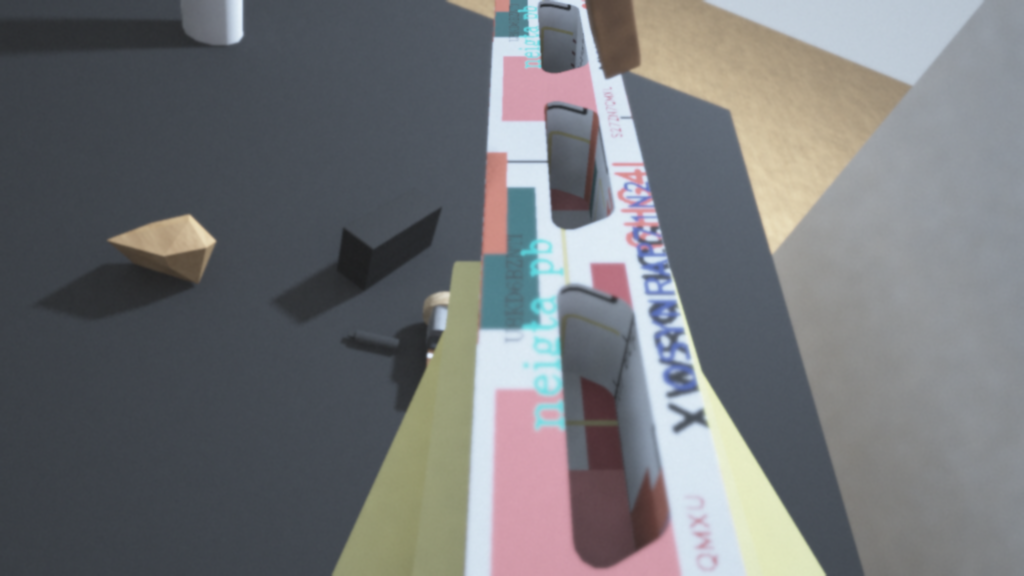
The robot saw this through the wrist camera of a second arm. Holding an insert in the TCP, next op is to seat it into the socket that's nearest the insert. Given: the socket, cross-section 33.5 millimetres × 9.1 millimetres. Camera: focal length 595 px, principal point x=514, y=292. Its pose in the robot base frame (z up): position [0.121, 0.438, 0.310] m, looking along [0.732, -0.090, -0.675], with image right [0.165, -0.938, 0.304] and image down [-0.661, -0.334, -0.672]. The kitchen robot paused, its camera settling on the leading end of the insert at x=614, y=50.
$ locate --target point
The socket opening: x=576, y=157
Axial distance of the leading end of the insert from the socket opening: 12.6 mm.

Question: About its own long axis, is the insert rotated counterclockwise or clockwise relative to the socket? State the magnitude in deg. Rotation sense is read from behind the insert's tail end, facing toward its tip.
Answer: clockwise, 1°
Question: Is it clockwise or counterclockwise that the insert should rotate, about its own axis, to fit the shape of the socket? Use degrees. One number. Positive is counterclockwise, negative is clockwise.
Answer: 1
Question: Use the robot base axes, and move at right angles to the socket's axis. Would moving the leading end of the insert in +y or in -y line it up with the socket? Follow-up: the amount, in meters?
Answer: +y, 0.0033 m
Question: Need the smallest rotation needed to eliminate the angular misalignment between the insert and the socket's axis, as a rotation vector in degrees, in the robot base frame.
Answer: [18, -10, 5]
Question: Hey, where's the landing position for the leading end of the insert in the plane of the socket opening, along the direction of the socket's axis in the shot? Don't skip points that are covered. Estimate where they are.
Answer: x=604, y=126
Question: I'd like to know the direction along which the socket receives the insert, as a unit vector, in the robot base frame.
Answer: [0.09, -0.29, -0.95]
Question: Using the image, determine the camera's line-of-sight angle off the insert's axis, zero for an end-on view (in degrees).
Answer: 77°
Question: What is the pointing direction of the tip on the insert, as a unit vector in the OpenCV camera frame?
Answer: [0.27, 0.81, 0.53]
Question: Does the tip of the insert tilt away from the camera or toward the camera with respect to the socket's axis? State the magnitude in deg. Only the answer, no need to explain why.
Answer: toward, 12°
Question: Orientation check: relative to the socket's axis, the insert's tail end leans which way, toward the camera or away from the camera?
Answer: away
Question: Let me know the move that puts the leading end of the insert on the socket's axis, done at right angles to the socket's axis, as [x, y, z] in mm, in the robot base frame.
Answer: [-9.5, 3.3, -1.9]
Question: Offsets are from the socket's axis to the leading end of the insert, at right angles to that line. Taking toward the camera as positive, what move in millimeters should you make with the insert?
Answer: 9.5 mm
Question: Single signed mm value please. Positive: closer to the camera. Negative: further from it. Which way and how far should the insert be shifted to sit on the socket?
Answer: 9.5
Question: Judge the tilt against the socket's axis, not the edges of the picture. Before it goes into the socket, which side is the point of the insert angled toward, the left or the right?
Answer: It's angled toward the right.
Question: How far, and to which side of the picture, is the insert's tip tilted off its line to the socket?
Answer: 17° to the right
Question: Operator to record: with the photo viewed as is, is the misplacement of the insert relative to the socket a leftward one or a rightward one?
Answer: Rightward
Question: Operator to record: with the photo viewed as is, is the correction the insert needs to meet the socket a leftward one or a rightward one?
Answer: Leftward
